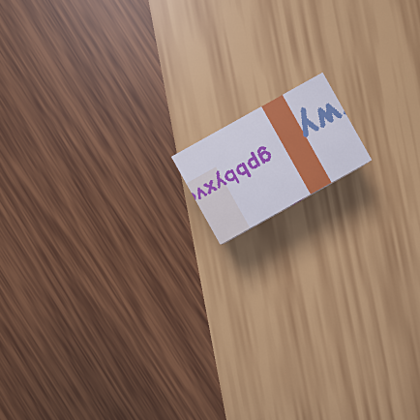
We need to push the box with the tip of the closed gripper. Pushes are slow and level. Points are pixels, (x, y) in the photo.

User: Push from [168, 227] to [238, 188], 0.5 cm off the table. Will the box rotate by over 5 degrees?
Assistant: No.
